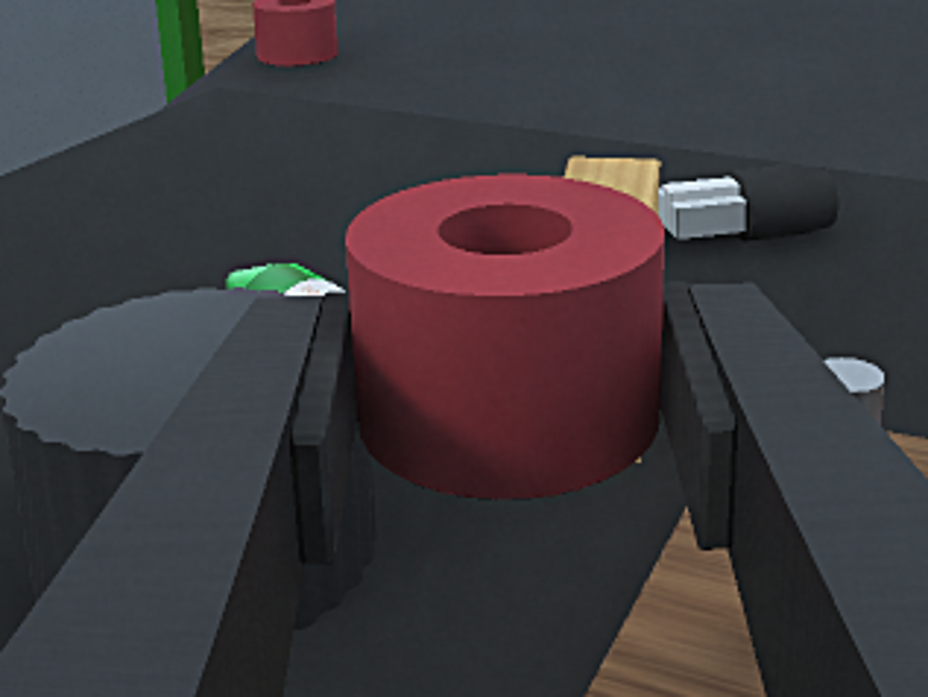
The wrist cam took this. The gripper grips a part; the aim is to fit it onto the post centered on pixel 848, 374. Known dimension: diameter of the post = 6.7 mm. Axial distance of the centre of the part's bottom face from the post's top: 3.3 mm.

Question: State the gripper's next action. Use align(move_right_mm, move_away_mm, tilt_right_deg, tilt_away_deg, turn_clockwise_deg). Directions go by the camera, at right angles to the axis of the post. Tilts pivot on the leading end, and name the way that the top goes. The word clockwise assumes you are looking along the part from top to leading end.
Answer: align(29.9, 16.8, 0, 0, 0)

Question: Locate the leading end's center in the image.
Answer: (509, 416)

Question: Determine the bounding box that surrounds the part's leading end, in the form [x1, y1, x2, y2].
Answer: [359, 347, 659, 502]

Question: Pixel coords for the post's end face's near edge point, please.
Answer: (851, 391)

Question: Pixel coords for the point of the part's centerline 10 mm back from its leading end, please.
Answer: (507, 309)

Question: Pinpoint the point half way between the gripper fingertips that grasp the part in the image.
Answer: (507, 339)

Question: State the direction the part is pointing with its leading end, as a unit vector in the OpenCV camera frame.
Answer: [0.01, 0.94, 0.35]

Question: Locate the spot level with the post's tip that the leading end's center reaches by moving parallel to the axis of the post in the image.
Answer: (510, 450)

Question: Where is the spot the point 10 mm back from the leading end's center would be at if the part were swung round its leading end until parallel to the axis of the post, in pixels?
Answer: (507, 309)
